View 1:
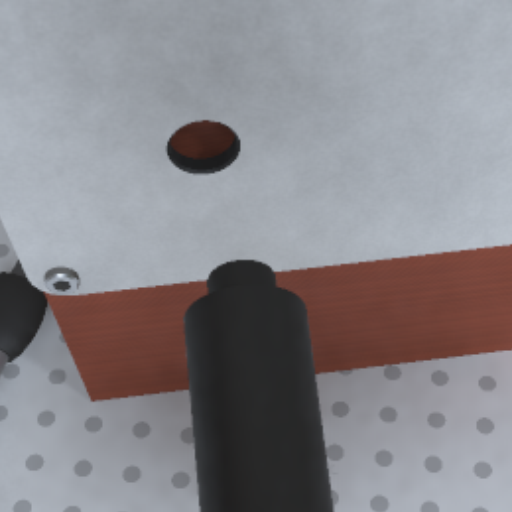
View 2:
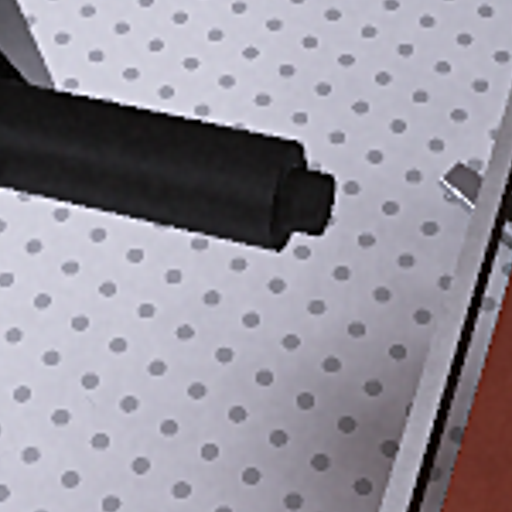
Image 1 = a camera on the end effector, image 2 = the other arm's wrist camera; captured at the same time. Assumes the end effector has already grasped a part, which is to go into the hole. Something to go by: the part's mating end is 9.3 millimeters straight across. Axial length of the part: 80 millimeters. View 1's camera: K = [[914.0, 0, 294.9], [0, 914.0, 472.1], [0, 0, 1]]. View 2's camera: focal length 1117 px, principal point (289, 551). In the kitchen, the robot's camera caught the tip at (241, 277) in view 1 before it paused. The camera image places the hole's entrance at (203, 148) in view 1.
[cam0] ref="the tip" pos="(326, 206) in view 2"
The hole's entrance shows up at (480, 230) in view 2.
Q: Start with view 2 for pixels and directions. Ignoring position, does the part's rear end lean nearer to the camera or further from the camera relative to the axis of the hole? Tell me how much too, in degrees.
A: Further, 4 degrees

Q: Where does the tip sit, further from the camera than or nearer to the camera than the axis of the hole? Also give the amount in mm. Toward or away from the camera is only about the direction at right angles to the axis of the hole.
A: Nearer, 1.8 mm

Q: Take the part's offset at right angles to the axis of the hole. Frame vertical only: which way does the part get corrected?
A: Toward the top

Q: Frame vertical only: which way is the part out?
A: Toward the bottom
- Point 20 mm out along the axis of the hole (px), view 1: (218, 262)
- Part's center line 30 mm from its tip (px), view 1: (264, 489)
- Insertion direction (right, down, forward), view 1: [-0.14, -0.91, 0.39]
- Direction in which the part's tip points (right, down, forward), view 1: [-0.12, -0.94, 0.32]
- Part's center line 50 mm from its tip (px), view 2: (28, 139)
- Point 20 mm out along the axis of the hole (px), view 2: (351, 197)
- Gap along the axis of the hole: 23.1 mm
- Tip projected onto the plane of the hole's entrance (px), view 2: (476, 243)
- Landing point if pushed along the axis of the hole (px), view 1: (222, 145)

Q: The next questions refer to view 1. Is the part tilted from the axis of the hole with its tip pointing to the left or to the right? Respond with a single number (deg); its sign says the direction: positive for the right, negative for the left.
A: 1

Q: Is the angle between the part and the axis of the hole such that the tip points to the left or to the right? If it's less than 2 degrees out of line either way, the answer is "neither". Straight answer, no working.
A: neither
